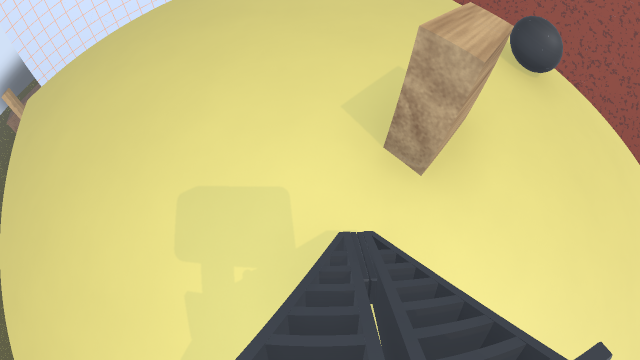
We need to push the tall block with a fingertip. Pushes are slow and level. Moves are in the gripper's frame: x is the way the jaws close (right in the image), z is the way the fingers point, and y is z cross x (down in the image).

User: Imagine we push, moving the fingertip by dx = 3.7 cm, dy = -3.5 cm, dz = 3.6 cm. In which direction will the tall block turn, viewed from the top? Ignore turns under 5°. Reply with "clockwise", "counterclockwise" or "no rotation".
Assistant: no rotation
